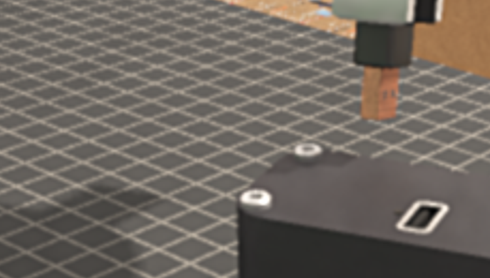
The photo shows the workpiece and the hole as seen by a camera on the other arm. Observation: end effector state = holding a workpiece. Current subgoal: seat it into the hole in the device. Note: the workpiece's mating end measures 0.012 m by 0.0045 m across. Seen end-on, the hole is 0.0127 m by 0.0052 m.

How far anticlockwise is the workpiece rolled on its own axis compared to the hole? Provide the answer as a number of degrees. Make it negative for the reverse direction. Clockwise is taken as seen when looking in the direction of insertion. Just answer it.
-1

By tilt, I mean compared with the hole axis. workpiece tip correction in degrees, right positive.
3

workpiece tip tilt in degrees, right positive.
-3

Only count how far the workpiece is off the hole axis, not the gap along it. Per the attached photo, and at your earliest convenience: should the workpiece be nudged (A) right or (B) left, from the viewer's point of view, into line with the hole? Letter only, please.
A

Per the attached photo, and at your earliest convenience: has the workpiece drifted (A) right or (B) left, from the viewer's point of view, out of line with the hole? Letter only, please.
B

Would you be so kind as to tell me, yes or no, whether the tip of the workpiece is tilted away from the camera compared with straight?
No

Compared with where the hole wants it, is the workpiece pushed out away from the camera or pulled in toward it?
Pushed out

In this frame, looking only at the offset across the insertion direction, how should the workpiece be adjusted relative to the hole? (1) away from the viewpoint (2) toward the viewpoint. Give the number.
2

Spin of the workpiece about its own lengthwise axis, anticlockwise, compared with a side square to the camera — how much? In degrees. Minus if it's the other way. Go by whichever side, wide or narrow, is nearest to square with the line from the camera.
-20

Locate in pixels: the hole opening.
(422, 216)

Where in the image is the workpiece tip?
(377, 117)

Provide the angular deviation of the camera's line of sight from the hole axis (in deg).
65

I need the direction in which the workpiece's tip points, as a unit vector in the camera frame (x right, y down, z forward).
[-0.08, 0.99, 0.15]

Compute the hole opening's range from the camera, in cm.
31.6 cm

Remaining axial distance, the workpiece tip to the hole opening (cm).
0.94 cm

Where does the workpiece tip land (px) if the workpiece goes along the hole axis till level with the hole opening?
(377, 155)

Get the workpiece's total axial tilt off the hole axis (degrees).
16
